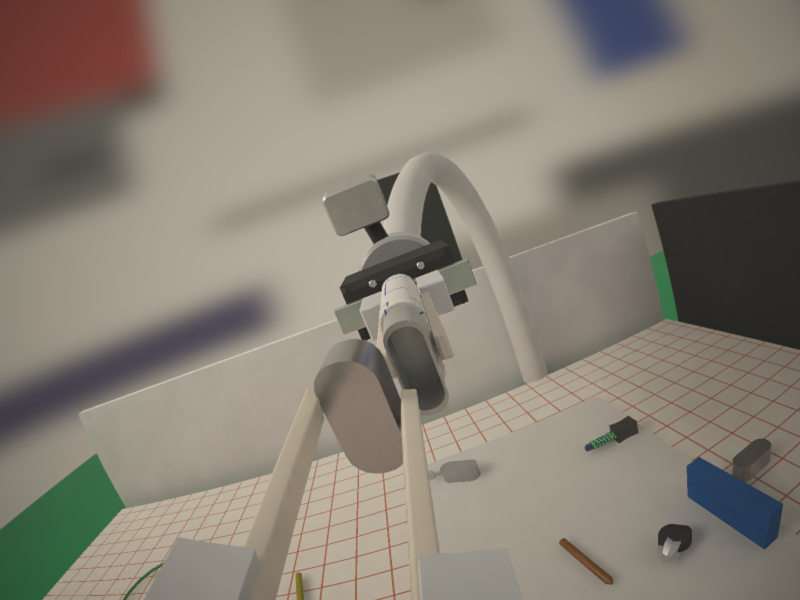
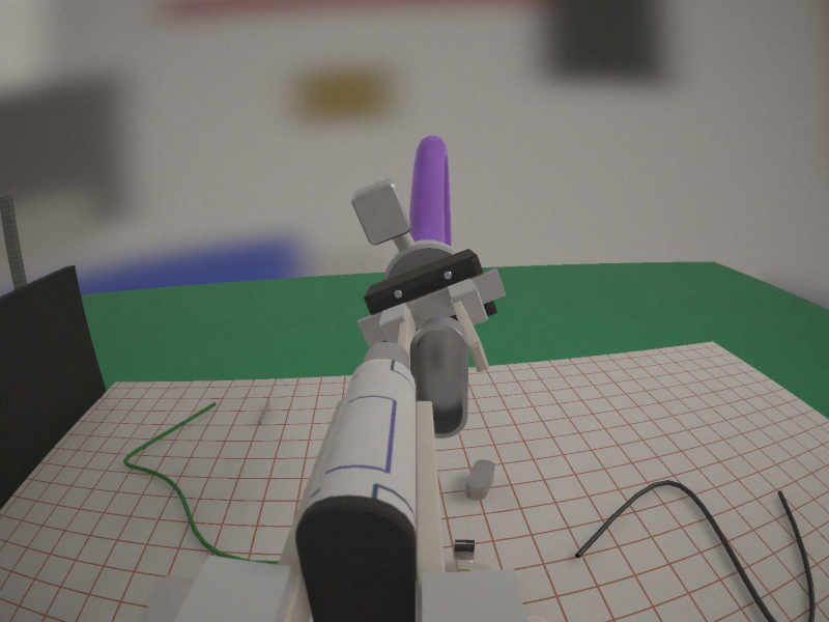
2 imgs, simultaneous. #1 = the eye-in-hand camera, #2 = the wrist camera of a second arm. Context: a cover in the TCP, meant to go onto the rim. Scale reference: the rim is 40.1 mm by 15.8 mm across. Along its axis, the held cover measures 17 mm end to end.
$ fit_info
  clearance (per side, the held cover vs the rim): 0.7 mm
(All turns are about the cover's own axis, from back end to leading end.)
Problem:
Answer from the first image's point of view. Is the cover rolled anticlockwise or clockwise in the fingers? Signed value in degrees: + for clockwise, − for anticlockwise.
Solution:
-19
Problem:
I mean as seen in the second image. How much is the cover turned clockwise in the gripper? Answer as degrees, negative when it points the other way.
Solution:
19
